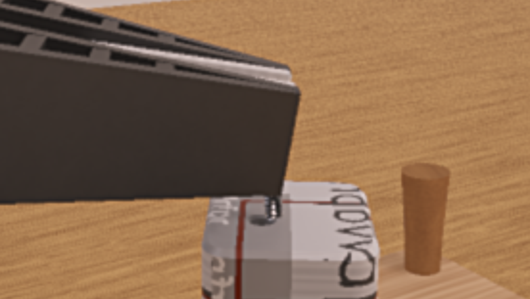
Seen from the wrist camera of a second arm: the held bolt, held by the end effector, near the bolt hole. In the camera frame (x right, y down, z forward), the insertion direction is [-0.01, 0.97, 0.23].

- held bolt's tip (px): [274, 216]
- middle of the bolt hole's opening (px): [261, 219]
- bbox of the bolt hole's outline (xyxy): [249, 215, 273, 224]
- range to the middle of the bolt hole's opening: 15.6 cm
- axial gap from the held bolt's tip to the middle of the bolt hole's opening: 0 mm
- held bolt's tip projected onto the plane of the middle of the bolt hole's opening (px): [274, 217]
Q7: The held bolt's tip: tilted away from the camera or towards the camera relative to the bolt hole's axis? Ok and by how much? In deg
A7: 0.0°
